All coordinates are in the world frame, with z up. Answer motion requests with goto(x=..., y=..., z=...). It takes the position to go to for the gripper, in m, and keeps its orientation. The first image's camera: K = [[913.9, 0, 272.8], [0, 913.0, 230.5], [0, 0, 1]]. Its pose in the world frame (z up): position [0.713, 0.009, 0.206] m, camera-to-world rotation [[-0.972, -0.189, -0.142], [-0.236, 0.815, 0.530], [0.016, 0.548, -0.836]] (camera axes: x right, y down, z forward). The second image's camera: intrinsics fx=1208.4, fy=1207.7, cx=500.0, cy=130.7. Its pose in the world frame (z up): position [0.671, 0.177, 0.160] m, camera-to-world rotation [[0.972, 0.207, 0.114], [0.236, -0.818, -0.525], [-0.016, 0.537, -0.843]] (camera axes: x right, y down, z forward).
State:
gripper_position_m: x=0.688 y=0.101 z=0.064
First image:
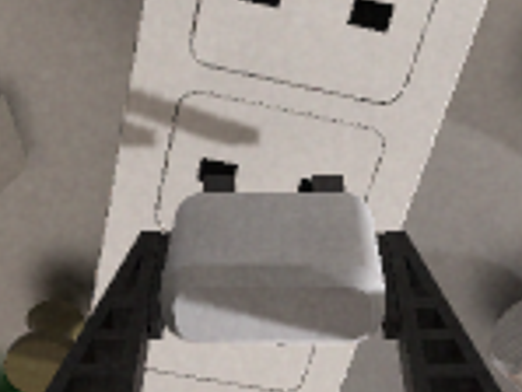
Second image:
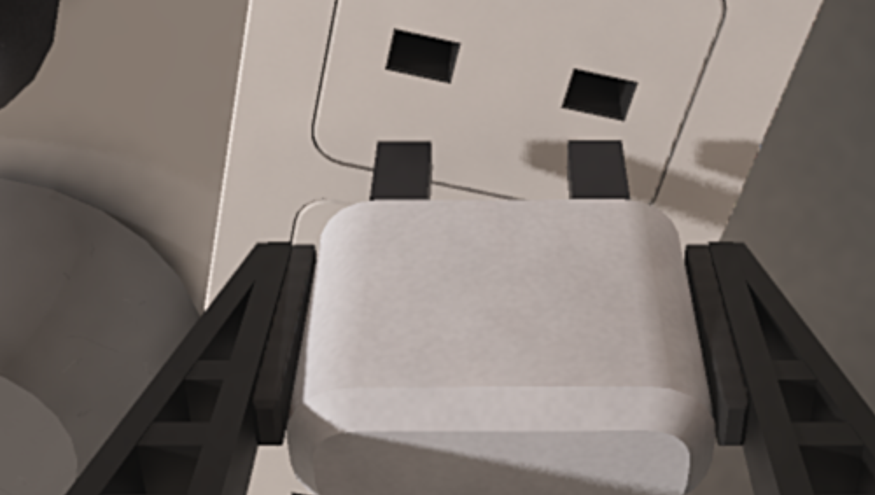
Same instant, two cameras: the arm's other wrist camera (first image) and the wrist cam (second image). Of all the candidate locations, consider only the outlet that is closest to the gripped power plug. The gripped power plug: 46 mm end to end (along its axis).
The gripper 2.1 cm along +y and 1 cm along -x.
goto(x=0.678, y=0.122, z=0.064)
